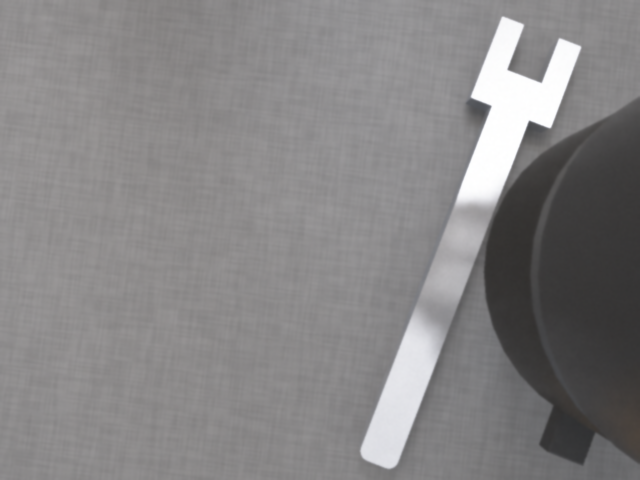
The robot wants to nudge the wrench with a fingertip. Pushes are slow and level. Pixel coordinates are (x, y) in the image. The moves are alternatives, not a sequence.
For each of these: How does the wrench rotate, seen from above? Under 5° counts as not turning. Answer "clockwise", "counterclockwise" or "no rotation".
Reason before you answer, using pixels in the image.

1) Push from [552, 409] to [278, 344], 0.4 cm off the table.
Center of mass: [464, 225]
Looking along the push, its line passes 5.8 cm left of the center of mass.
Pushing on the left turns it clockwise.
Answer: clockwise

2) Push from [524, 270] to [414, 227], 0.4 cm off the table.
Center of mass: [464, 225]
Looking along the push, its line passes 0.8 cm left of the center of mass.
Pushing on the left turns it clockwise.
Answer: clockwise

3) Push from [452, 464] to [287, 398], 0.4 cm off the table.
Center of mass: [464, 225]
Looking along the push, its line passes 8.2 cm left of the center of mass.
Pushing on the left turns it clockwise.
Answer: clockwise
